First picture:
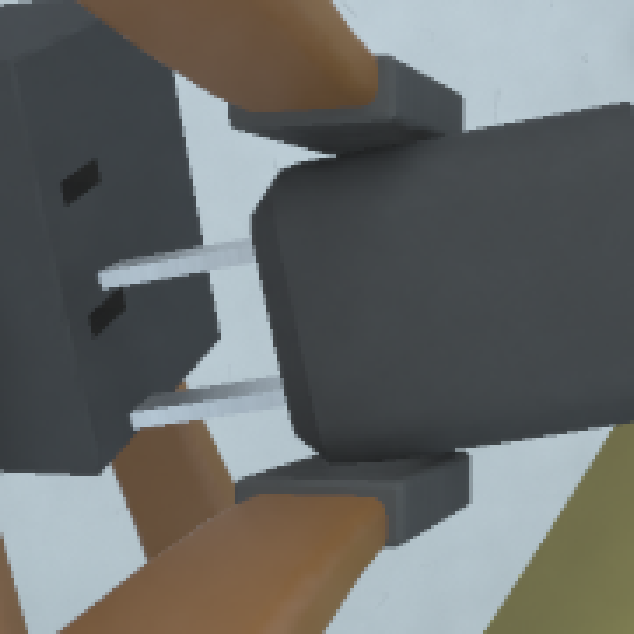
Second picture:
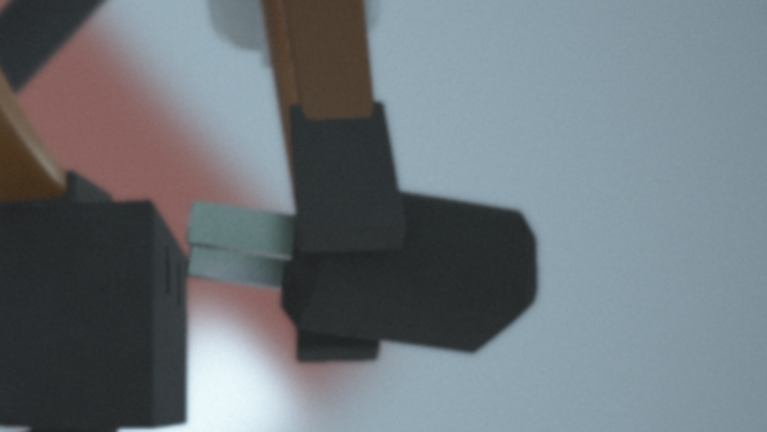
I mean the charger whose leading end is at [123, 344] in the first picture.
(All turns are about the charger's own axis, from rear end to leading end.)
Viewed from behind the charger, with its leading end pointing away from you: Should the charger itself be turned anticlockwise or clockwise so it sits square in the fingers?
Clockwise
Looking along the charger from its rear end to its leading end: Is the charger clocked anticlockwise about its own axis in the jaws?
Yes
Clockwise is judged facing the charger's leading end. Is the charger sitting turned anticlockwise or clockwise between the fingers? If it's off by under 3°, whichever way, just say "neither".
Clockwise
